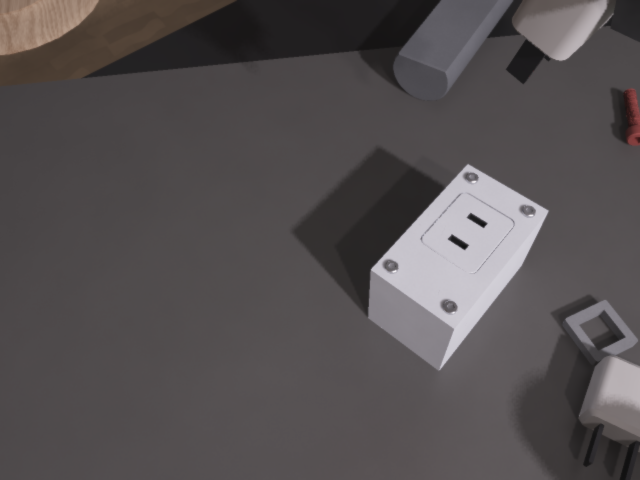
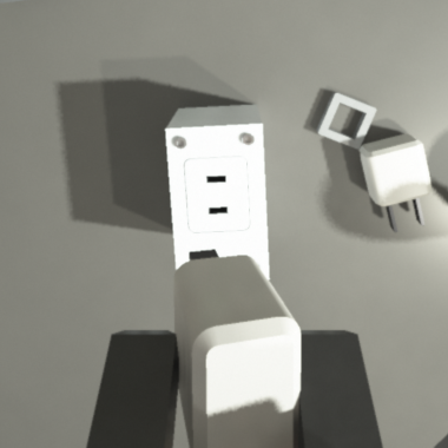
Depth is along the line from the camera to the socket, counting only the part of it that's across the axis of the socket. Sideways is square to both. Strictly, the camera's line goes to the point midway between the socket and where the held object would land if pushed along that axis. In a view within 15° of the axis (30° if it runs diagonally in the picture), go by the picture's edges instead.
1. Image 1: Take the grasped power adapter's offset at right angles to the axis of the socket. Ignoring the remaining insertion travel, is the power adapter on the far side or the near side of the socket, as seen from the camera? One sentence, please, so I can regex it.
It is on the far side.
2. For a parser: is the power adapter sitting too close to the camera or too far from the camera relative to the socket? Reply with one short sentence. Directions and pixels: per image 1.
It is too far from the camera.
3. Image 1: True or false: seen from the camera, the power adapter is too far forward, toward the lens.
False
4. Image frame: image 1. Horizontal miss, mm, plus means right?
2.3 mm
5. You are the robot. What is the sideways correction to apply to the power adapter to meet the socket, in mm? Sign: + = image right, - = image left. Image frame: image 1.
-2.3 mm
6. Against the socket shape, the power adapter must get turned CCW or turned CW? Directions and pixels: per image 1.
CCW
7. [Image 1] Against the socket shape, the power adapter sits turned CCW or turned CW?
CW
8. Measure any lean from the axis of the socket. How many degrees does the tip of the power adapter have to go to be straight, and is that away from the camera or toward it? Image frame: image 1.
3°, toward the camera
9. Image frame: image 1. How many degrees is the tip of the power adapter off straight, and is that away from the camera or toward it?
3°, away from the camera
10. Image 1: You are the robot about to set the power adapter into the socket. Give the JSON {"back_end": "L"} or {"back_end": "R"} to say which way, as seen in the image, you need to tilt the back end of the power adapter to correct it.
{"back_end": "L"}
